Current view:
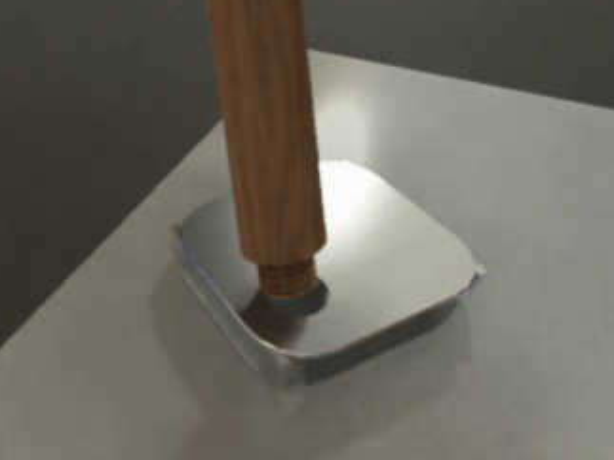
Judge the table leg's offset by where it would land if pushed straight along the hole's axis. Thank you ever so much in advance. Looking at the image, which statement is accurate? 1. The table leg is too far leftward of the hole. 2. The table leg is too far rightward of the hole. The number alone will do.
1
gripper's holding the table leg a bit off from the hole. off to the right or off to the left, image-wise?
to the left
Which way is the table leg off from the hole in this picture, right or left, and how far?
Left, 2.8 mm
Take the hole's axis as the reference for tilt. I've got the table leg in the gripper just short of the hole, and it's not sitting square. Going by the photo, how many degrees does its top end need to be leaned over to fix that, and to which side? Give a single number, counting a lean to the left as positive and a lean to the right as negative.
-16°
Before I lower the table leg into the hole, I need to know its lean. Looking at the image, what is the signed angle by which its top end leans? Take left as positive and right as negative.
16°
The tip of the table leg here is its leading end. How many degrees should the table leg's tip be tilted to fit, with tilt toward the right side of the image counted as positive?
-16°
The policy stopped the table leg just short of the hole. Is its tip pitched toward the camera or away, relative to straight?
Its tip is pitched toward the camera.
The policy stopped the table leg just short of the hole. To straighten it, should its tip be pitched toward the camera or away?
Its tip should be pitched away from the camera.
